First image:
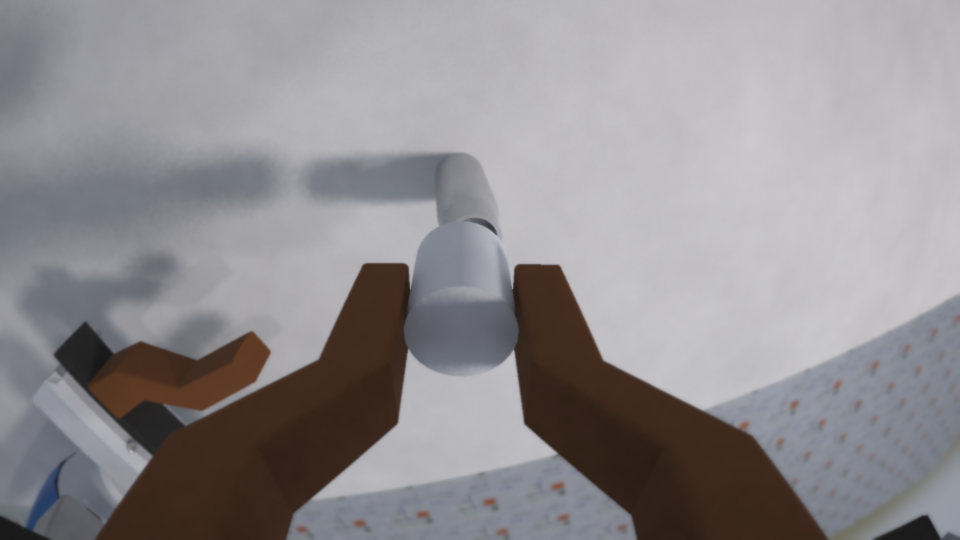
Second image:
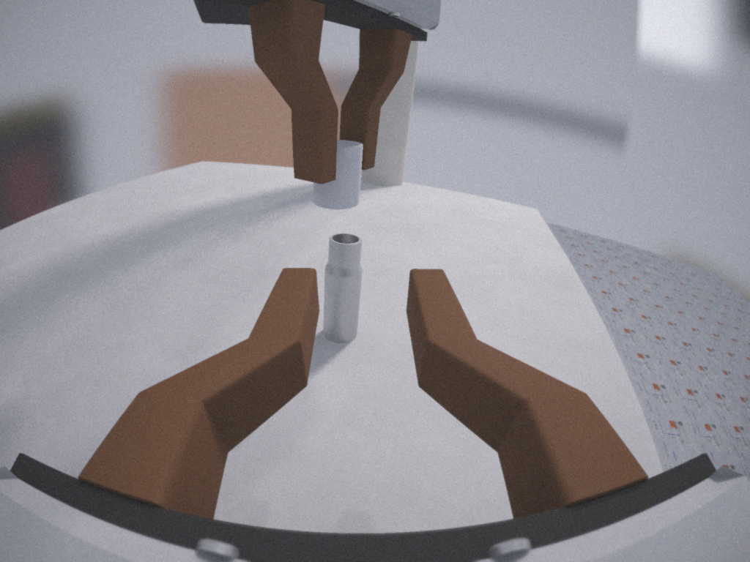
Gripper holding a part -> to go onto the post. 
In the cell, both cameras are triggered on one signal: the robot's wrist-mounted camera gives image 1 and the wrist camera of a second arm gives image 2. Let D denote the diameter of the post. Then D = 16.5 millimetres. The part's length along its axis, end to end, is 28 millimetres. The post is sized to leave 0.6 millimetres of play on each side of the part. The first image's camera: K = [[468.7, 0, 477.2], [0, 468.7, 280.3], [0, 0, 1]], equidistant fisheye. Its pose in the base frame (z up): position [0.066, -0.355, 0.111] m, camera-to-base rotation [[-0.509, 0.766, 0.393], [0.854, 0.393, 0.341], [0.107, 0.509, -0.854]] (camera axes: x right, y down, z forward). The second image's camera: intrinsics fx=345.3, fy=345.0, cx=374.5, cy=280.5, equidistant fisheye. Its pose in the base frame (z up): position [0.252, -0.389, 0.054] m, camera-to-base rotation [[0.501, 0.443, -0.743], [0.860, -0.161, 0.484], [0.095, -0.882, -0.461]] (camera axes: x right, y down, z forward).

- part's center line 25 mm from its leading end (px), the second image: [338, 149]
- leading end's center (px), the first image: [461, 262]
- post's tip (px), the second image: [345, 238]
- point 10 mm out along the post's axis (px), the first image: [477, 256]
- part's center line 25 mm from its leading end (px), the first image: [461, 325]
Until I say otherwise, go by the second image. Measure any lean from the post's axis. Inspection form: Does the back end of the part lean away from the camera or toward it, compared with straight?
The back end leans 5° toward the camera.
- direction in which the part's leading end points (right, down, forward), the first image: [-0.03, -0.53, 0.85]
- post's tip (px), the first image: [473, 240]
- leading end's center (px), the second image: [336, 201]
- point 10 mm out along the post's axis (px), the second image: [347, 219]
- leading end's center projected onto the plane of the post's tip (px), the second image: [334, 239]
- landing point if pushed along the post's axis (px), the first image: [456, 229]
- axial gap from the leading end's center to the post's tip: 19 mm
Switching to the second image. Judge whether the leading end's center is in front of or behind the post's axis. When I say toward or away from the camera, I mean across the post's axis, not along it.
in front
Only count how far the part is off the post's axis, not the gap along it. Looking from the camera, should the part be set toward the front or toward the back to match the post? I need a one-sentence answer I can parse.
It should be set toward the back.
